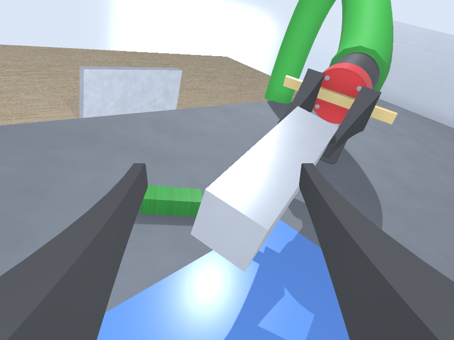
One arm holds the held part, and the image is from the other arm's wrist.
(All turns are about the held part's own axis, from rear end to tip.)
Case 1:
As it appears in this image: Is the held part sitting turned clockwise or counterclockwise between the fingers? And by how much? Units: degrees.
Clockwise, 8°

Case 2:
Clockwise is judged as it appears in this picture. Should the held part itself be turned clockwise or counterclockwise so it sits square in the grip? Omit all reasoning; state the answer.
Counterclockwise
